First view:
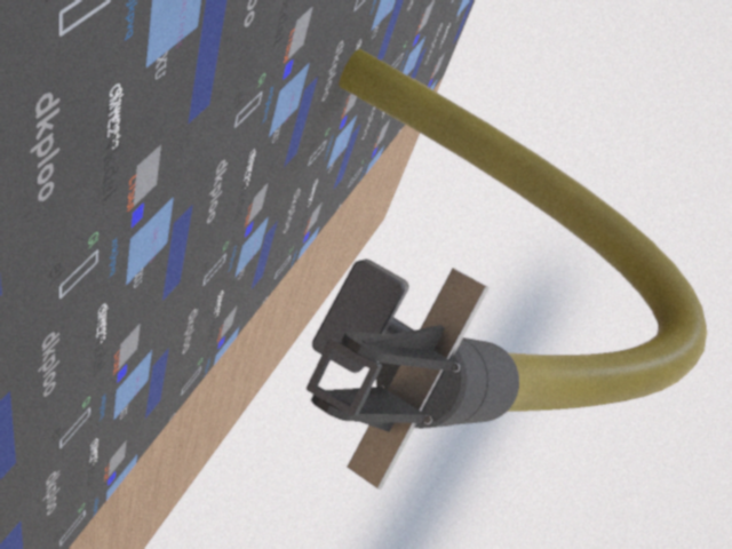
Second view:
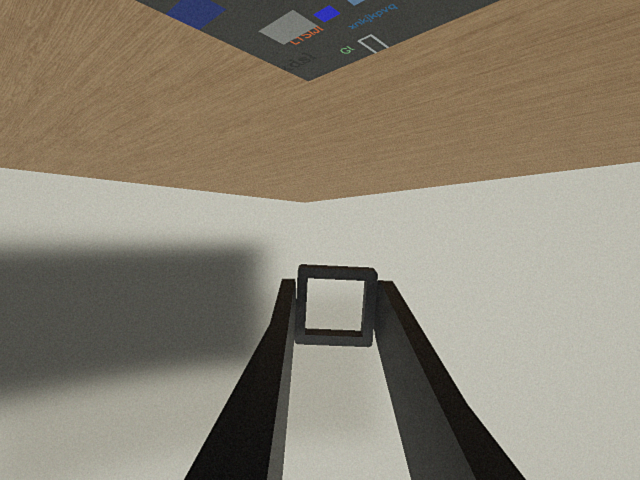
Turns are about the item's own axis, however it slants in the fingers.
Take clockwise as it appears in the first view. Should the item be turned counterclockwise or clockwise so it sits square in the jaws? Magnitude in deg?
1.7° clockwise
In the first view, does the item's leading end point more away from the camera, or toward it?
Toward
